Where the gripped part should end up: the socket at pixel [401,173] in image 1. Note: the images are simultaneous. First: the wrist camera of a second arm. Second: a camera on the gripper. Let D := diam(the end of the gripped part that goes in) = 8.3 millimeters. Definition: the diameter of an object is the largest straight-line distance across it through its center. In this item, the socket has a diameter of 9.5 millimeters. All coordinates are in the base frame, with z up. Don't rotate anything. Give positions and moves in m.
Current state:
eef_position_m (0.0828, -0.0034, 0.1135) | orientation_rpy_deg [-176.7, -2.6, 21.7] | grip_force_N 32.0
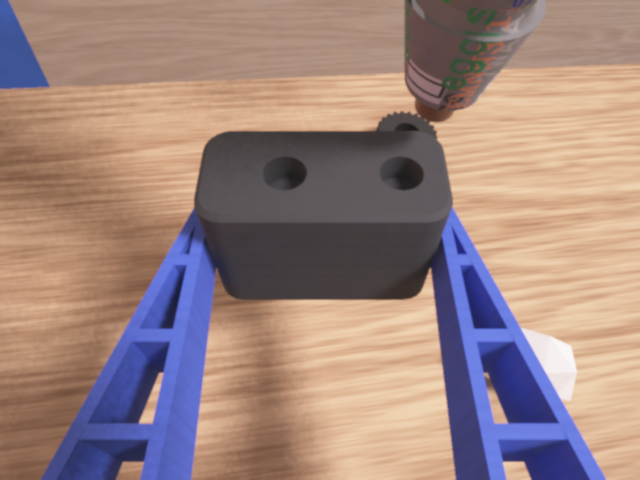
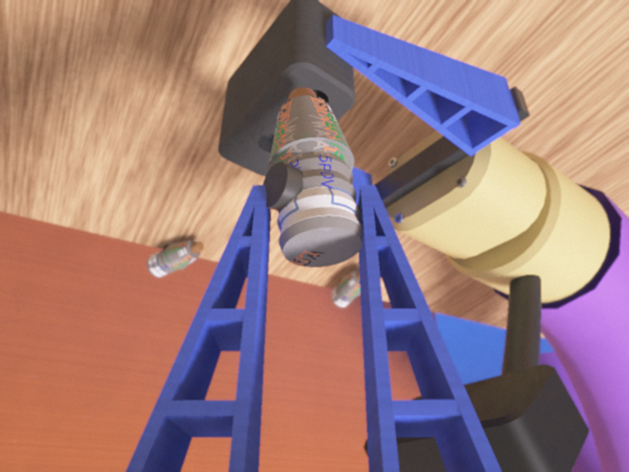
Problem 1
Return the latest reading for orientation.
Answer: [-176.7, -2.6, 21.7]
